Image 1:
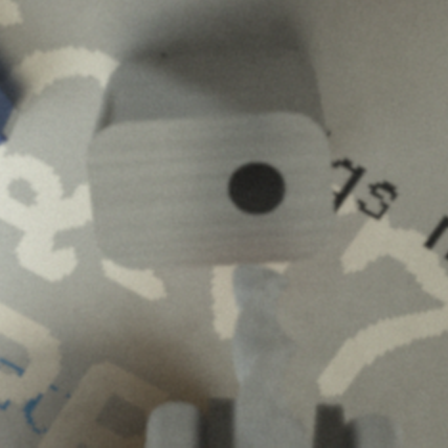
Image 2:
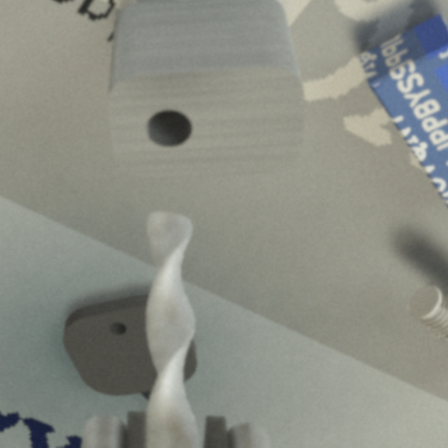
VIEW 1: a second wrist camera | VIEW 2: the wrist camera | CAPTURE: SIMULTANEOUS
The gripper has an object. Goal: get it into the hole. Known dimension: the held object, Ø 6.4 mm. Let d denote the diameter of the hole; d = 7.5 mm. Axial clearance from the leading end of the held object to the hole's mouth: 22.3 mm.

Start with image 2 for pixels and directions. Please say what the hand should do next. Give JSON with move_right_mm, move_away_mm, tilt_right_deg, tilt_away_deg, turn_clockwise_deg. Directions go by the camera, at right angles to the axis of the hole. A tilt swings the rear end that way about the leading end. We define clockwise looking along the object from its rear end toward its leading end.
{"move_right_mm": 0.1, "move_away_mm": 0.1, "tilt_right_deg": 0, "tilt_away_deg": -7, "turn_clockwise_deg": 0}
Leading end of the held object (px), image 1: [260, 277]
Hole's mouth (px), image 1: [256, 188]
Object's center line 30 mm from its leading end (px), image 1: [268, 411]
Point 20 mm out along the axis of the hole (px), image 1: [259, 266]
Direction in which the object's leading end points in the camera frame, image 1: [0.06, -0.16, 0.99]
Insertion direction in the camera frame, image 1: [0.06, -0.28, 0.96]
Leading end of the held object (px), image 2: [169, 219]
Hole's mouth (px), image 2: [169, 128]
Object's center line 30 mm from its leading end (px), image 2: [171, 410]
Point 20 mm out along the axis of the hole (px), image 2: [170, 209]
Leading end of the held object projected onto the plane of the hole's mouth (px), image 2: [168, 128]
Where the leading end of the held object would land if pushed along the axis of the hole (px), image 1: [257, 189]
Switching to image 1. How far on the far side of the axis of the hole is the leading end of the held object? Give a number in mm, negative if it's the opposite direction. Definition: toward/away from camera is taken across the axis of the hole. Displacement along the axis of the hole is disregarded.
0.1
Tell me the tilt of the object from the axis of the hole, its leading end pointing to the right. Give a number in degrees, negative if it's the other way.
-0.4
